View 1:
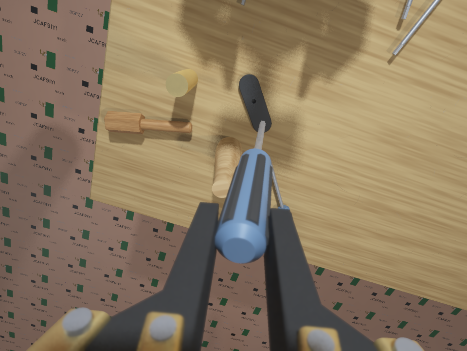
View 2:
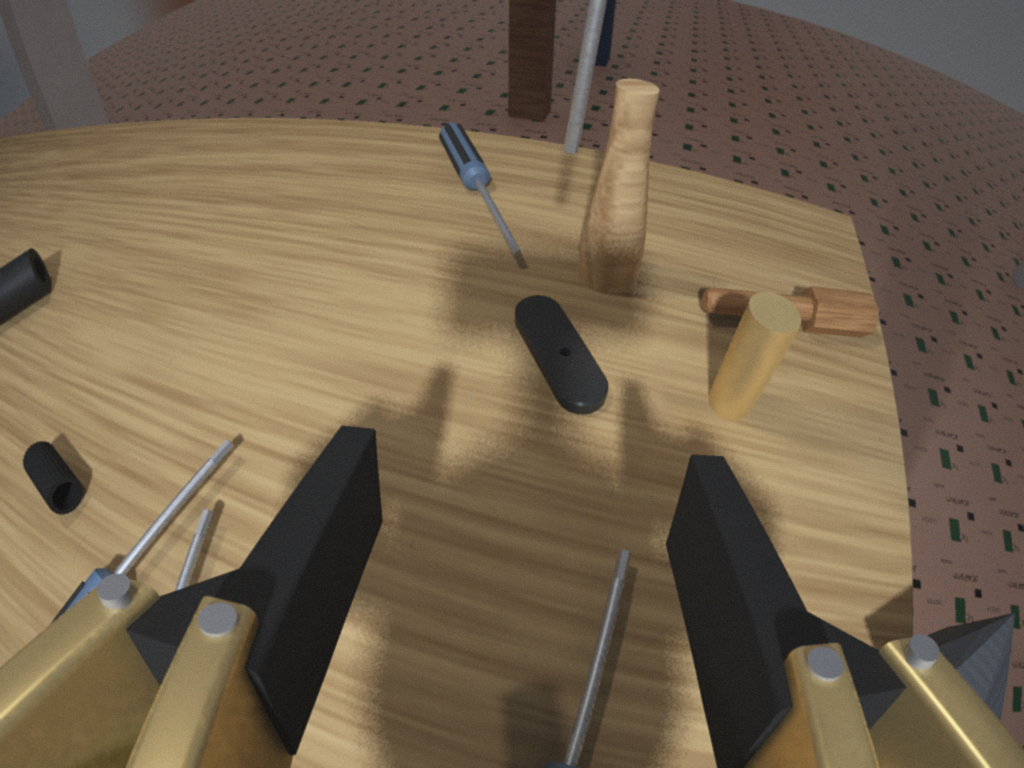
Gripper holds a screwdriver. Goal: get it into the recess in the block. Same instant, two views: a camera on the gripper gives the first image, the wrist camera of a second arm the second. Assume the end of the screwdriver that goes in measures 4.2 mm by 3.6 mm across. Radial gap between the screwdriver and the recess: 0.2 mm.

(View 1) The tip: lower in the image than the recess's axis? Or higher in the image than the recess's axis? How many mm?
Higher, 0.7 mm

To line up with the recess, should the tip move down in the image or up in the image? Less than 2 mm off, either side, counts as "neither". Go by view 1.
neither
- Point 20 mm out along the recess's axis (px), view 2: (569, 316)
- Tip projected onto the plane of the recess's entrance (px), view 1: (259, 100)
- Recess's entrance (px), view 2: (565, 351)
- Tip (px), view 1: (262, 123)
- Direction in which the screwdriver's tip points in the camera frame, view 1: [0.15, -0.45, 0.88]
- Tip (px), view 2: (570, 151)

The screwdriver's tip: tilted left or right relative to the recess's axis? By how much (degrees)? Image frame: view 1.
Right, 5.3°

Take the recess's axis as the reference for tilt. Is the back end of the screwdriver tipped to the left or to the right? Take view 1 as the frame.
left
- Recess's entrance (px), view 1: (253, 101)

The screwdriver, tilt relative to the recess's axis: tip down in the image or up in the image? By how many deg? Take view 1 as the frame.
Up, 1.7°

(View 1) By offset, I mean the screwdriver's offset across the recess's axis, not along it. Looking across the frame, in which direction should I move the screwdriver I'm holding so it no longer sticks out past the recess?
To the left.

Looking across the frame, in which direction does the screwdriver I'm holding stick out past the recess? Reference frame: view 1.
To the right.
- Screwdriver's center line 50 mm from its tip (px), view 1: (258, 147)
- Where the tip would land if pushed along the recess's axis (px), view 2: (551, 352)

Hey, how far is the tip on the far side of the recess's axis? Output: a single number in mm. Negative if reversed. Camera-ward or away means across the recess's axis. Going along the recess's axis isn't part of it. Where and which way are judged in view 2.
-1.6
